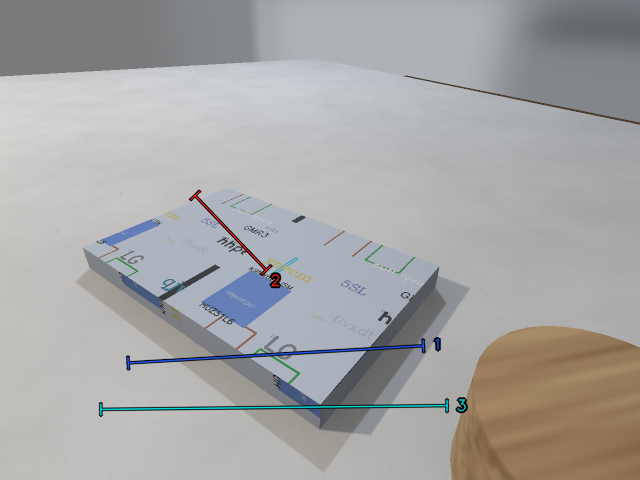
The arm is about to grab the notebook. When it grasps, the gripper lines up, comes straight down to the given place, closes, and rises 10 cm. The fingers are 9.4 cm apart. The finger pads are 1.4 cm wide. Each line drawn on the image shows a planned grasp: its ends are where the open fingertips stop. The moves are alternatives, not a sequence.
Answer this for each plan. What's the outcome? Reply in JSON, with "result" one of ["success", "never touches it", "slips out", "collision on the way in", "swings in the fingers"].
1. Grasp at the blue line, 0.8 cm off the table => {"result": "slips out"}
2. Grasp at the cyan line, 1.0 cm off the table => {"result": "collision on the way in"}
